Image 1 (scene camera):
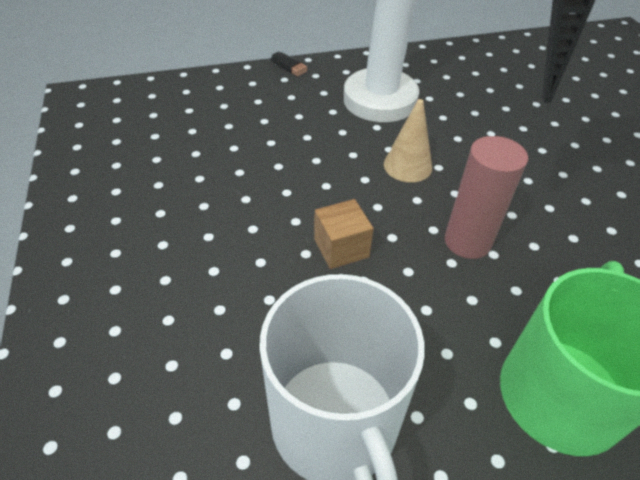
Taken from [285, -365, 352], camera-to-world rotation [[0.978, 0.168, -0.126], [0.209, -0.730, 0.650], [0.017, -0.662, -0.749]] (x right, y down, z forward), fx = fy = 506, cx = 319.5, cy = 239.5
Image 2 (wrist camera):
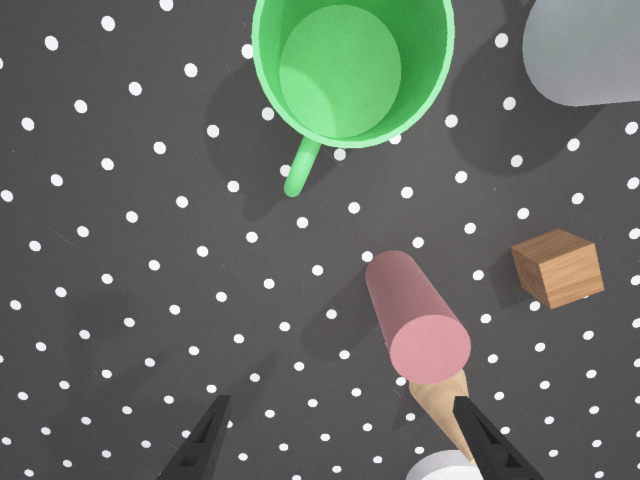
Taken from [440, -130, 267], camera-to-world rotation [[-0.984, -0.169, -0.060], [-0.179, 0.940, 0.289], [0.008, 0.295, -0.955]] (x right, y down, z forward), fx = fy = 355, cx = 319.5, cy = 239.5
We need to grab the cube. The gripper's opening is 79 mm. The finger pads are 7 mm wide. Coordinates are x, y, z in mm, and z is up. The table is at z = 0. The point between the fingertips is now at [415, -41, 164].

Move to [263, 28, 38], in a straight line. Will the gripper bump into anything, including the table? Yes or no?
No
